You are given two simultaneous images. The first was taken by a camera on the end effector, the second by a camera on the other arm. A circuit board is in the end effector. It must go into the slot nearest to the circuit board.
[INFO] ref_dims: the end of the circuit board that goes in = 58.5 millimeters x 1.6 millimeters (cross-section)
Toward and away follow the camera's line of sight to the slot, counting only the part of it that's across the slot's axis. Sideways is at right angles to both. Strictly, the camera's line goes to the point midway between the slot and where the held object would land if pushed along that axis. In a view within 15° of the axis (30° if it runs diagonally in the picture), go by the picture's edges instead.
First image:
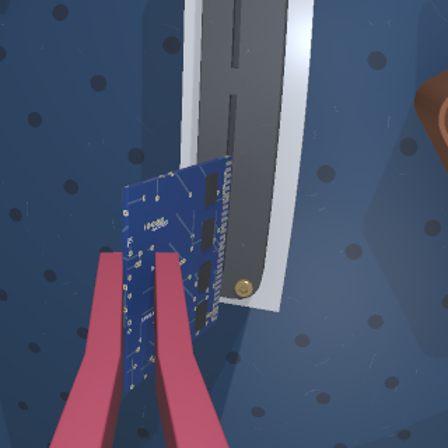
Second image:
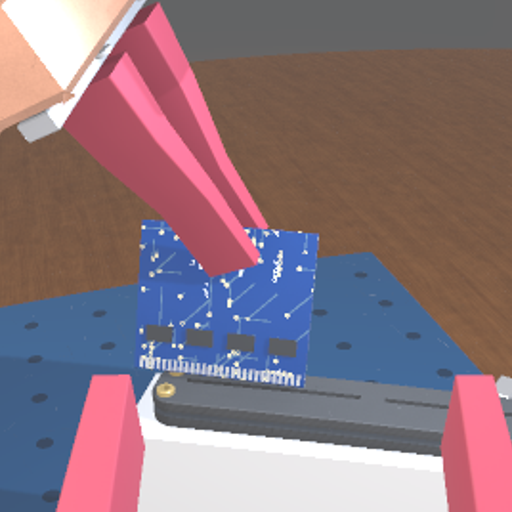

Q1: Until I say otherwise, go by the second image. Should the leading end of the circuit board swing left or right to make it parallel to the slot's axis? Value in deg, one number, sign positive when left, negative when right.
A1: -6.5
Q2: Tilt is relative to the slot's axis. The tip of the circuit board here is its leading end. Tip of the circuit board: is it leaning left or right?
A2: Left.
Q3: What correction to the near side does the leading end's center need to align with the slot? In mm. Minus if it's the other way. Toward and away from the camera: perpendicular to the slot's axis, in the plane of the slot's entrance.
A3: 4
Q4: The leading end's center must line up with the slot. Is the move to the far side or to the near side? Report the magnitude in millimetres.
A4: 4 mm to the near side
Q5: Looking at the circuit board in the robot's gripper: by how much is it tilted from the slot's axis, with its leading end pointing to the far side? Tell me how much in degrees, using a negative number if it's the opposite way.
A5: -18.6
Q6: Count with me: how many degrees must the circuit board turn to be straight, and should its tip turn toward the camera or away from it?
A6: 18.6 degrees, away from the camera.
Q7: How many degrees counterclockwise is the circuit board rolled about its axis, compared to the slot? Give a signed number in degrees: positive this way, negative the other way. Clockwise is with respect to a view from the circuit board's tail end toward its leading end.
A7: 0.0
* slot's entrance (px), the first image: [227, 187]
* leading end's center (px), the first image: [222, 243]
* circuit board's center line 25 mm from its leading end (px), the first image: [180, 268]
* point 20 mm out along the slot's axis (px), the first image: [216, 207]
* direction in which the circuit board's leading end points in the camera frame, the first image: [0.61, -0.40, 0.68]
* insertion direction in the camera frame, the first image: [0.31, -0.51, 0.80]
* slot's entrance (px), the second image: [271, 388]
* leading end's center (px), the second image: [217, 376]
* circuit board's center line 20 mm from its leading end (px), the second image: [221, 317]
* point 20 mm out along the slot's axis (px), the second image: [270, 335]
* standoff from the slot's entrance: 3 mm
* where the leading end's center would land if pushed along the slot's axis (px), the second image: [218, 383]
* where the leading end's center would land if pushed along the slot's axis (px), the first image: [224, 240]
